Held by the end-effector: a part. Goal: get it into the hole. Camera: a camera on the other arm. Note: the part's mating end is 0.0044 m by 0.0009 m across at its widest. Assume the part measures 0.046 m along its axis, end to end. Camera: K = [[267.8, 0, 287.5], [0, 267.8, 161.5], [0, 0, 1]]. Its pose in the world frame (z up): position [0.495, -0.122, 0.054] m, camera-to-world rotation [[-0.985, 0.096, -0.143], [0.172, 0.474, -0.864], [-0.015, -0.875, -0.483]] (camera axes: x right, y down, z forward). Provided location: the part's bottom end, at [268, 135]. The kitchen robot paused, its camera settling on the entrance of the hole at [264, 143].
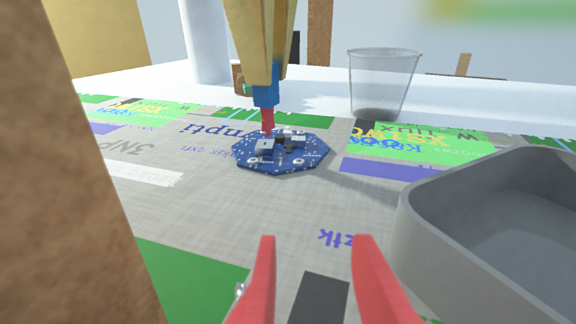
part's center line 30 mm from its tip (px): [266, 90]
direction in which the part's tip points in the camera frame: [0.02, 0.87, 0.49]
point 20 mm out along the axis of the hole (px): [263, 114]
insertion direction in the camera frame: [0.01, 0.88, 0.48]
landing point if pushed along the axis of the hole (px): [269, 142]
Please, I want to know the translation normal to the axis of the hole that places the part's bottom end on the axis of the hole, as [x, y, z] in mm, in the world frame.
[3.0, 1.2, 0.0]
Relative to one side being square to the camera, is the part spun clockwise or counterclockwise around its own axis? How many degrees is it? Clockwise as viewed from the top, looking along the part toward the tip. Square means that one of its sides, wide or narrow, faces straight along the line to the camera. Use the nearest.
Can't tell exactly from this view: somewhere between 76° clockwise and 5° clockwise. I'd look again from closer, or from another side.
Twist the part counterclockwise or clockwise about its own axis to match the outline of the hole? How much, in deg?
Can't tell exactly from this view: somewhere between 4° clockwise and 66° counterclockwise. I'd look again from closer, or from another side.
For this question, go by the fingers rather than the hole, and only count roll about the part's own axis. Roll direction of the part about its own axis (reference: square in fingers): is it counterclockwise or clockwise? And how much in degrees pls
Unclear from this view: somewhere between 42° clockwise and 28° counterclockwise. I'd look again from closer, or from another side.
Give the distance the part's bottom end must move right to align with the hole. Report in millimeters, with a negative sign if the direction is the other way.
-3
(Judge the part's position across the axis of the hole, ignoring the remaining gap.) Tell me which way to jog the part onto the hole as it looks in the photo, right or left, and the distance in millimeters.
Left, 3 millimeters
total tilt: 0°
